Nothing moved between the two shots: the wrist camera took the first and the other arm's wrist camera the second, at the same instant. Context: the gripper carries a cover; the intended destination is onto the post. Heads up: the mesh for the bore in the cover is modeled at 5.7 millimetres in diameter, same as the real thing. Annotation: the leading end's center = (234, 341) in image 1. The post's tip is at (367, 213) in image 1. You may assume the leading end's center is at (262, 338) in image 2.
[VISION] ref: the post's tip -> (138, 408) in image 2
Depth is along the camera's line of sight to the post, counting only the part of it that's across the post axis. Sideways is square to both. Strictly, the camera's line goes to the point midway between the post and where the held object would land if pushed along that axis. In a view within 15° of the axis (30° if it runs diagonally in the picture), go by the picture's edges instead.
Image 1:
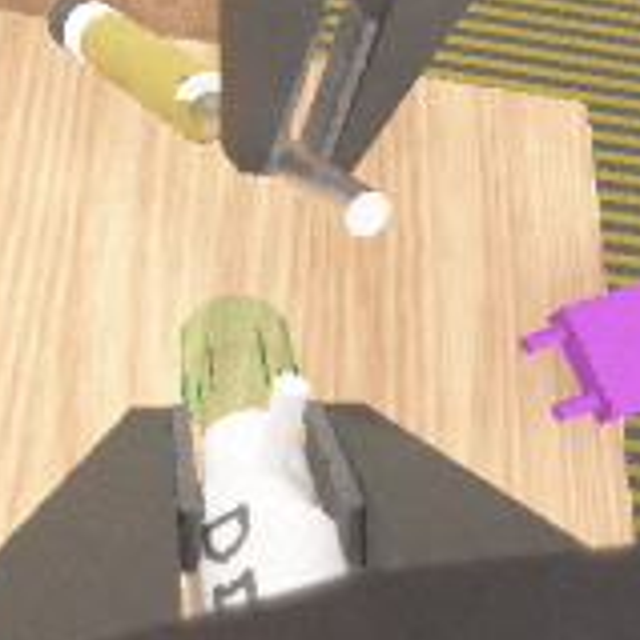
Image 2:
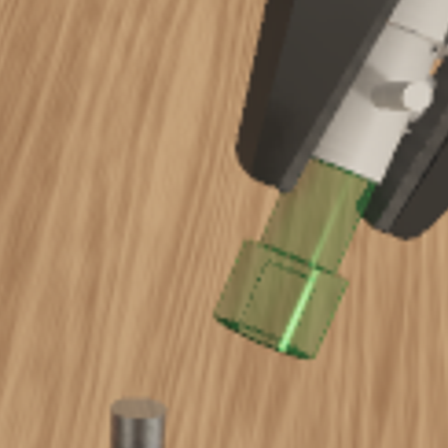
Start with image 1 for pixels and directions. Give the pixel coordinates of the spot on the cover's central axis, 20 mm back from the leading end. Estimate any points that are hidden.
(252, 460)

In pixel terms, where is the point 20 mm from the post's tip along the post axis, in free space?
(485, 291)

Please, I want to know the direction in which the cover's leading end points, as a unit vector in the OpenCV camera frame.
[-0.01, -0.35, 0.94]

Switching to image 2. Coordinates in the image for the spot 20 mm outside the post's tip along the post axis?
(145, 196)

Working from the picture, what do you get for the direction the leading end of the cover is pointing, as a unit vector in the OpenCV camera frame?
[-0.36, 0.92, 0.17]

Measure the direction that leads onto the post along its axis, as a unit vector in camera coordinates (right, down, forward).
[-0.01, 0.96, 0.29]

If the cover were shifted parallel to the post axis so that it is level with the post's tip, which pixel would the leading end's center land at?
(261, 357)

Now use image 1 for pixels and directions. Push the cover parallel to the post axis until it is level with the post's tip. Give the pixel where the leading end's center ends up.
(225, 332)

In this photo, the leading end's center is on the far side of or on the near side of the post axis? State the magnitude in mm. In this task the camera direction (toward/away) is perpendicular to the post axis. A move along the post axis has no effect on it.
5 mm to the near side

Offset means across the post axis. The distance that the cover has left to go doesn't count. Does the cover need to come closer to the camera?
No.

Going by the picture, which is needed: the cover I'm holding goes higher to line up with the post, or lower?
higher

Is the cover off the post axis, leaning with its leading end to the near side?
No

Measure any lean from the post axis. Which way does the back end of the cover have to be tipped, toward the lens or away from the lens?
Away from the lens

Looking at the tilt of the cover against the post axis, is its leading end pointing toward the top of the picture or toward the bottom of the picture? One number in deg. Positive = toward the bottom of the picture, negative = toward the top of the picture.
-16
